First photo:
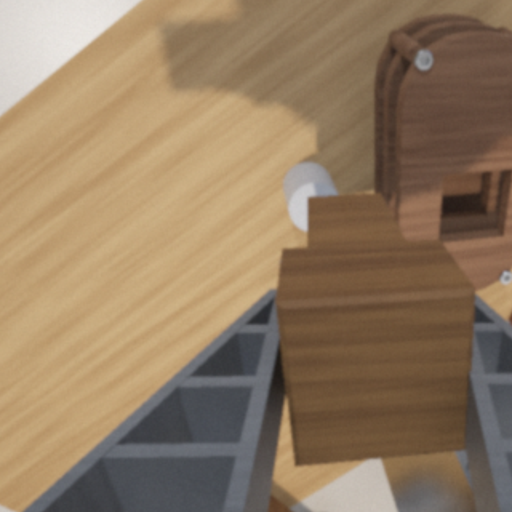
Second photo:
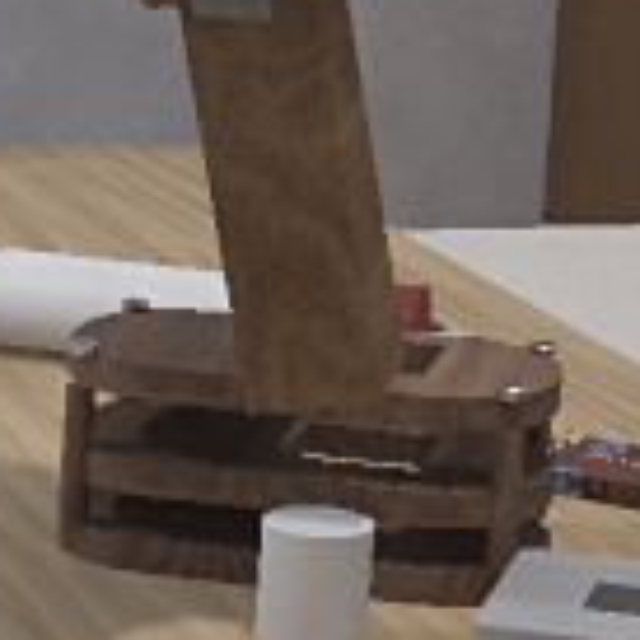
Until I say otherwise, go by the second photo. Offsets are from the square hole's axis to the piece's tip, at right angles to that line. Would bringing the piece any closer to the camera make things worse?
Yes
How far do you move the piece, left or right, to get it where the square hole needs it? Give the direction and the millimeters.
6.3 mm right
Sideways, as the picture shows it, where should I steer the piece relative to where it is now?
Further right
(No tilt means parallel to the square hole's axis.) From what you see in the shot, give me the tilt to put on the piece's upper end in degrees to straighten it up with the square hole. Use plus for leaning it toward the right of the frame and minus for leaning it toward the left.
13°
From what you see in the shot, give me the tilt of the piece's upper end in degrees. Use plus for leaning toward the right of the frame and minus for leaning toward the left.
-13°
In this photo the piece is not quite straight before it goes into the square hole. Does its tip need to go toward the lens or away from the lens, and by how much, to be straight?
Toward the lens, 5°
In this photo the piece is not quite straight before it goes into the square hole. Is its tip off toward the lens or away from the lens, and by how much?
Away from the lens, 5°
